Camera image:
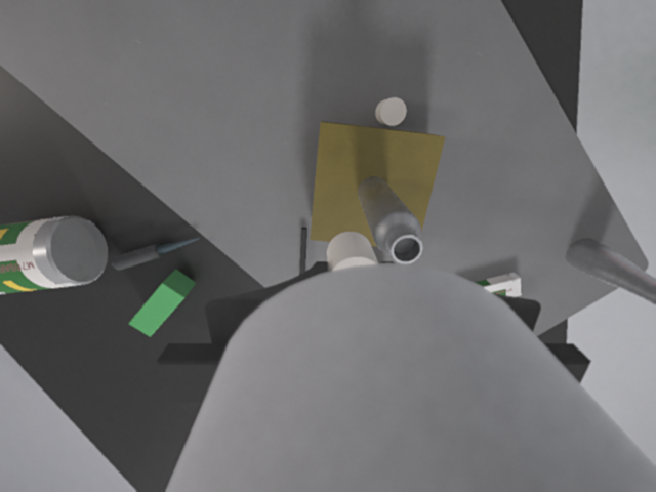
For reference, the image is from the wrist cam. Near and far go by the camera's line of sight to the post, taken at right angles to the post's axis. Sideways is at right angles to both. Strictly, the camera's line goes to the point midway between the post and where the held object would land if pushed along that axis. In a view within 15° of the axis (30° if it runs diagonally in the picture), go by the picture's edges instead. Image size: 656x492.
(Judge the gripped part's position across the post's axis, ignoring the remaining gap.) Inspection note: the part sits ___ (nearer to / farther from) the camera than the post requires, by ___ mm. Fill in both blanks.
Nearer to, 10.1 mm

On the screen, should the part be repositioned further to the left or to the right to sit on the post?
It should be repositioned further to the right.

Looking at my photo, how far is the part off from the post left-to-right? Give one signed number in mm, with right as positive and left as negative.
-23.2 mm
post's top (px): (406, 249)
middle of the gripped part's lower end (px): (349, 252)
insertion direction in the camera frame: [0.00, -0.40, 0.92]
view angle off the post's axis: 28 degrees
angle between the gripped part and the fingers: 3 degrees
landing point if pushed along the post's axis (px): (348, 248)
